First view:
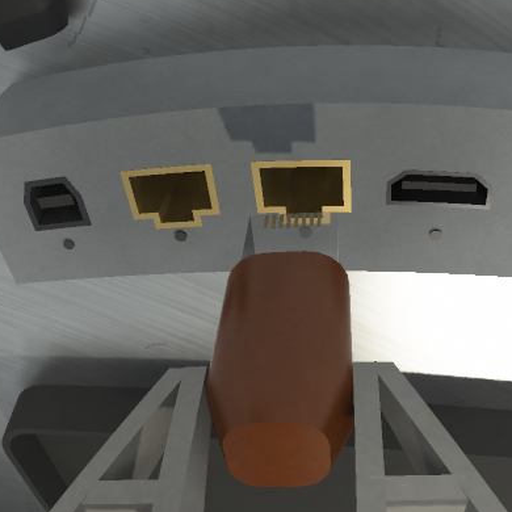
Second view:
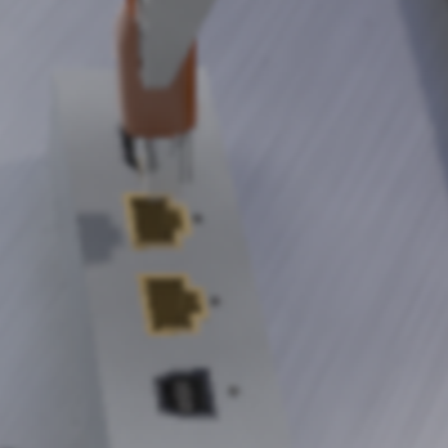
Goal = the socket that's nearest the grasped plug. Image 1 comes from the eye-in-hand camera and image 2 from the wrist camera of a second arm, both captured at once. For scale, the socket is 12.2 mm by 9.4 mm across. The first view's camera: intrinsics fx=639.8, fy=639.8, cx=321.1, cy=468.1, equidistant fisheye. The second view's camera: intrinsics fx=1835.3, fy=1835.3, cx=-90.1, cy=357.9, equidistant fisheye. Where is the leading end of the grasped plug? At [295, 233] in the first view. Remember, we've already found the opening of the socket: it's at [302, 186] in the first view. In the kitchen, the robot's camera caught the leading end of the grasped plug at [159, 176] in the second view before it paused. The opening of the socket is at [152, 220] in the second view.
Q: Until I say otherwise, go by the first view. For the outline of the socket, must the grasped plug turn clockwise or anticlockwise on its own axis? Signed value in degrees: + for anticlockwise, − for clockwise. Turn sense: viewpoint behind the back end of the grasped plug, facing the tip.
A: 0.0
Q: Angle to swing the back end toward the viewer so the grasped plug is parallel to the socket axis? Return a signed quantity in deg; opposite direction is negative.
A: -6.6
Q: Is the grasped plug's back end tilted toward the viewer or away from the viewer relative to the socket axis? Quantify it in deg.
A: 6.6 deg toward
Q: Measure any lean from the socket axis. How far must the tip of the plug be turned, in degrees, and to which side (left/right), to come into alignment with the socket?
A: 2.0 degrees, right
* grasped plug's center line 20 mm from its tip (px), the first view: [287, 323]
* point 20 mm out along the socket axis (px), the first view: [288, 271]
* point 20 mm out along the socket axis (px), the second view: [162, 143]
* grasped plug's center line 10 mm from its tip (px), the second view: [158, 135]
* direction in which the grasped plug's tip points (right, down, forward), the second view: [0.11, 0.67, 0.74]
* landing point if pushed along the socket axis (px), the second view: [153, 220]
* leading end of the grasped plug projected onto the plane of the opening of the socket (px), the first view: [302, 188]
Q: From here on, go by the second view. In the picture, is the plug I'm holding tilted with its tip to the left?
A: No
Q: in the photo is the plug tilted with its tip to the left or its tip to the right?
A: right
